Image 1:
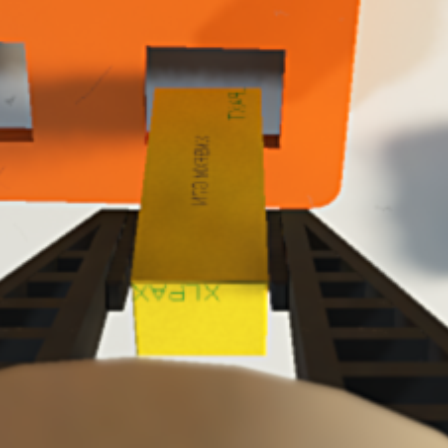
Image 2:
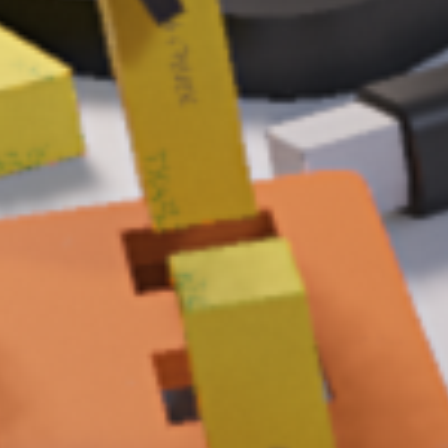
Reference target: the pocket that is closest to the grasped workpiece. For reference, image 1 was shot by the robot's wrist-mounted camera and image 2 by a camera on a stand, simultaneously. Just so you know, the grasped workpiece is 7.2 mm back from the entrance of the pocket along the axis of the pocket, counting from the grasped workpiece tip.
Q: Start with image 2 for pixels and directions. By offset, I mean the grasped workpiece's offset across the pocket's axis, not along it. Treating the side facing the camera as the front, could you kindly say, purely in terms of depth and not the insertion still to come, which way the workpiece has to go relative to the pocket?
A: Toward the back
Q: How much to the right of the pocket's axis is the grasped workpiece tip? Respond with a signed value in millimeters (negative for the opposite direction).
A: +0.5
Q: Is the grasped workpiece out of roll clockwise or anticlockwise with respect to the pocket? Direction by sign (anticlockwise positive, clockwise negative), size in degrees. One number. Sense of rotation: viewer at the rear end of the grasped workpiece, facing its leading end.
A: +1.7
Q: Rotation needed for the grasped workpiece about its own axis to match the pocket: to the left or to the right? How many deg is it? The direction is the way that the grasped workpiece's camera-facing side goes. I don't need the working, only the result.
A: Left, 1.7°
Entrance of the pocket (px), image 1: (213, 98)
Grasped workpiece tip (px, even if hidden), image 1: (208, 121)
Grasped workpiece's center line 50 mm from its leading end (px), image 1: (201, 302)
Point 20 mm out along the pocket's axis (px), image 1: (211, 157)
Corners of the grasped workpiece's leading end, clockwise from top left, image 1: (157, 88), (258, 88), (257, 151), (160, 151)
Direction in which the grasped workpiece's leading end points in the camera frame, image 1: [0.00, -0.58, 0.81]
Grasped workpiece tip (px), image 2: (198, 202)
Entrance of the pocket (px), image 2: (204, 251)
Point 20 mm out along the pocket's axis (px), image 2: (175, 108)
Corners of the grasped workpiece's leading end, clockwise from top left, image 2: (141, 188), (237, 173), (255, 215), (157, 231)
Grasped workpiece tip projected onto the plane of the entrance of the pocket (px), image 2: (208, 252)
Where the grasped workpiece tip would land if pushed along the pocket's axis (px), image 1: (209, 101)
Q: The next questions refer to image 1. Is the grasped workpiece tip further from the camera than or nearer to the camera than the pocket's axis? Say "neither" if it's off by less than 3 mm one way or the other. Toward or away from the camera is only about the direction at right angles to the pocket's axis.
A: neither
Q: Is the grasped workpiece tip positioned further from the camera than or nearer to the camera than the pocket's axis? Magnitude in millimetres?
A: Further, 0.5 mm
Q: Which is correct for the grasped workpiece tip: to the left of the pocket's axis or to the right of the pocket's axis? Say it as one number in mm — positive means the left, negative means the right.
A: +0.8
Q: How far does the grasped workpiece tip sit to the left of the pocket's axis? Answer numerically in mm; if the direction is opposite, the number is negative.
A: +0.8
